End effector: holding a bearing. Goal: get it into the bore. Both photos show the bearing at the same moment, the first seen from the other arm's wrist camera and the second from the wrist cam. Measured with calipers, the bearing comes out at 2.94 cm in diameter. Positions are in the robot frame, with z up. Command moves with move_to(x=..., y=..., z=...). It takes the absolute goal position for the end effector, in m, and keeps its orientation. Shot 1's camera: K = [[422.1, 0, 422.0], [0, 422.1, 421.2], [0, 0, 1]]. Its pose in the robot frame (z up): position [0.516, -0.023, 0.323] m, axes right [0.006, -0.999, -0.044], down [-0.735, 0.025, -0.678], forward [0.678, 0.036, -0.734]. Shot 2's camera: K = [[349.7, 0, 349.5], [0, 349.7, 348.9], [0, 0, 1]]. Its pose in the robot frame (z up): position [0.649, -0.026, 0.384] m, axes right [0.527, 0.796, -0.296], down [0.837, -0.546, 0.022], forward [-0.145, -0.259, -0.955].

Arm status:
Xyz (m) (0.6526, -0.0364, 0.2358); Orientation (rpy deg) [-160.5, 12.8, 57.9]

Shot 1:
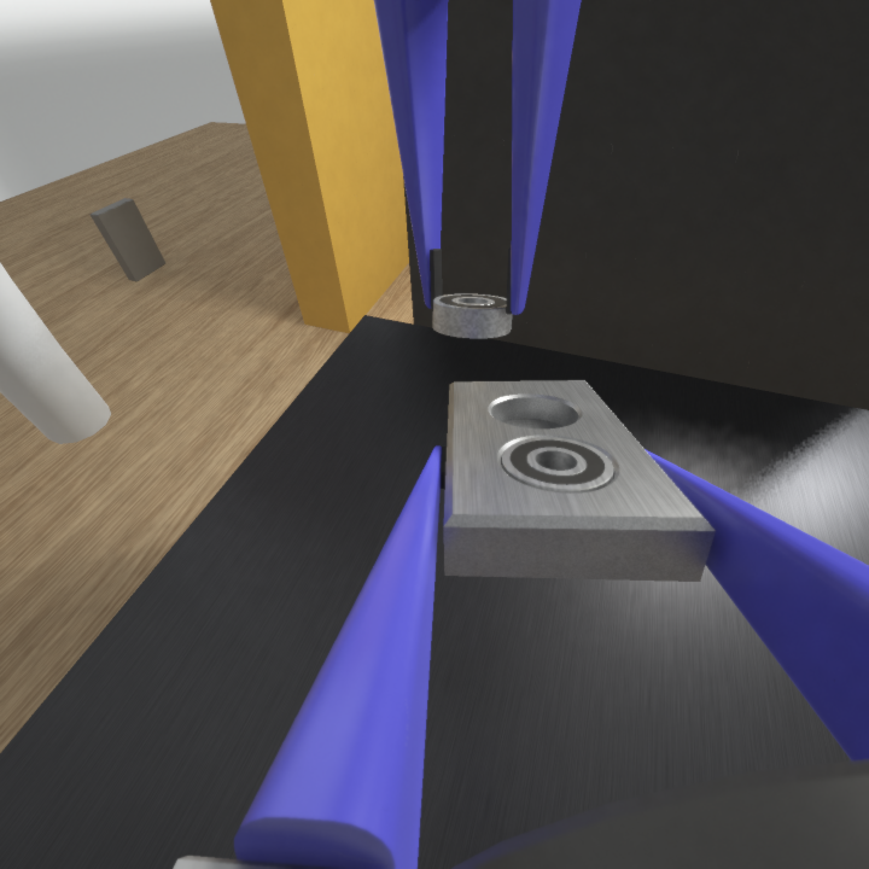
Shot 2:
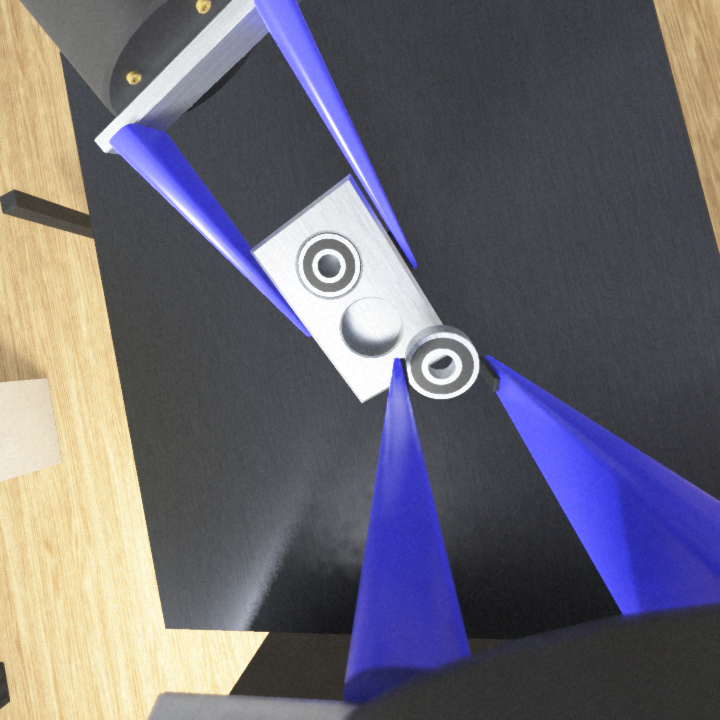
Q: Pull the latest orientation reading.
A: [-160.5, 12.8, 57.9]
